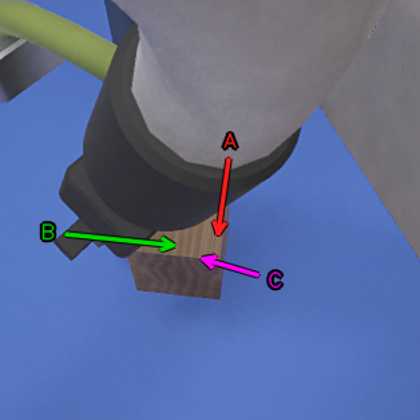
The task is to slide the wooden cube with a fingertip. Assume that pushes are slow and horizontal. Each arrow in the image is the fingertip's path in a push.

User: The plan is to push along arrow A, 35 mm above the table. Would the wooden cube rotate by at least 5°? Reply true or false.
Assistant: true
